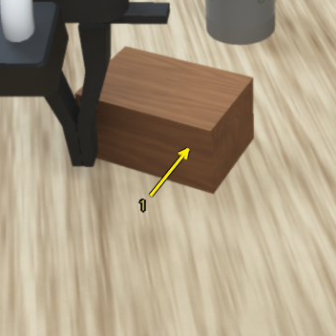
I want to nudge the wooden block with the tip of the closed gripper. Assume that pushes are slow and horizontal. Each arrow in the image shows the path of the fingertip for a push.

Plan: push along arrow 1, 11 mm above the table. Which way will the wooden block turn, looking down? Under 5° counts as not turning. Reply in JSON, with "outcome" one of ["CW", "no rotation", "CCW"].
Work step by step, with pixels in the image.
The push goes from [151, 194] to [187, 149].
In the image, it goes mostly up.
The center of mass is at [167, 116]. Projected to the push's height, it's at [168, 132].
The push's line passes right of the center of mass.
Pushing up, right of the center of mass, turns it counterclockwise.
Answer: {"outcome": "CCW"}
